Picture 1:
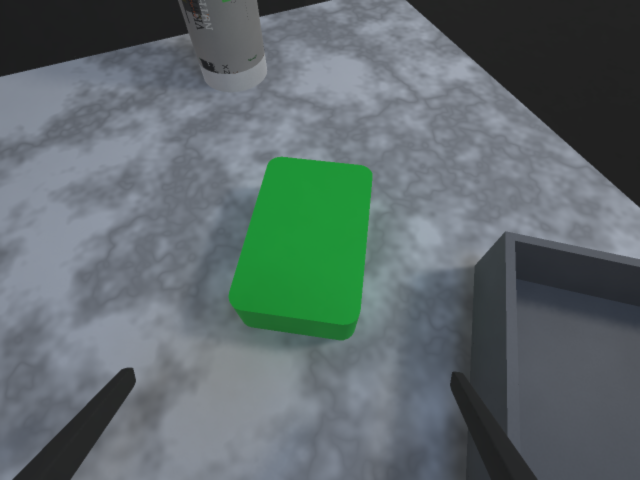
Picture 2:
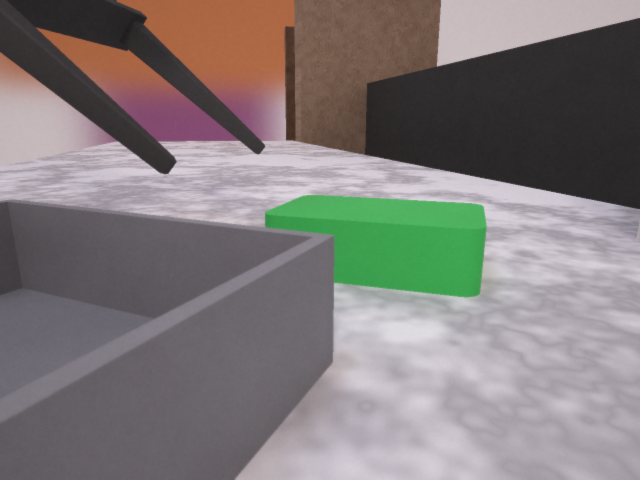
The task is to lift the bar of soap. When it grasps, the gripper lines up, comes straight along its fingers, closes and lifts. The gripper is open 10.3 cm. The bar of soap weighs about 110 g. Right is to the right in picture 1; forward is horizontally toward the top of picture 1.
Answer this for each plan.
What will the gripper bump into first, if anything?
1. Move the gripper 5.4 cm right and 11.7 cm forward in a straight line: Nothing
